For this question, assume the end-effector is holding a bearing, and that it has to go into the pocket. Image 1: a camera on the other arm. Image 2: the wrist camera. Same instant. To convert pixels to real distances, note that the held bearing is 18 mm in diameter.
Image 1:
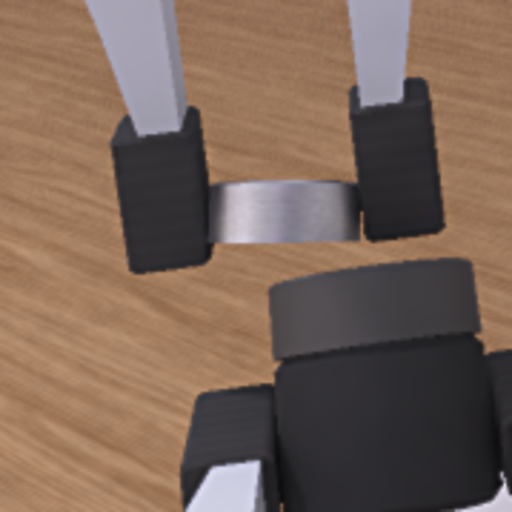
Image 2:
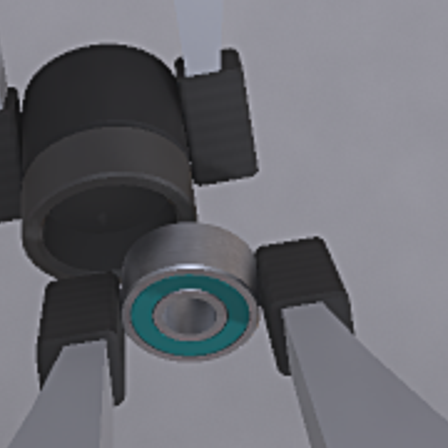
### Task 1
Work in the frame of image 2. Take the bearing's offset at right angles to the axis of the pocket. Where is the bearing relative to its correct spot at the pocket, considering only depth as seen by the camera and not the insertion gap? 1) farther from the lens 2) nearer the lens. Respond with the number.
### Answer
1
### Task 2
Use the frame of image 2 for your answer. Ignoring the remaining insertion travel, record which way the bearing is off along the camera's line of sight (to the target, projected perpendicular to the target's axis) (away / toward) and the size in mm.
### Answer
Away, 3.0 mm
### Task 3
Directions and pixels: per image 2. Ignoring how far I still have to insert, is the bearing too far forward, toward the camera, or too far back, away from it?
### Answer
It's too far back.
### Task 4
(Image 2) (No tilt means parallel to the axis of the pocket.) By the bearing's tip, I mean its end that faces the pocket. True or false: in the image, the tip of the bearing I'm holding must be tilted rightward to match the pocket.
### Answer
False
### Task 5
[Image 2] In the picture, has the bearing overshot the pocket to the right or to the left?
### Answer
It has overshot to the right.
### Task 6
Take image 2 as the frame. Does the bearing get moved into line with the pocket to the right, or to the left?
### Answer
left
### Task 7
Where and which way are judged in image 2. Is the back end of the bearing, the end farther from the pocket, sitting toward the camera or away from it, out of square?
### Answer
Toward the camera
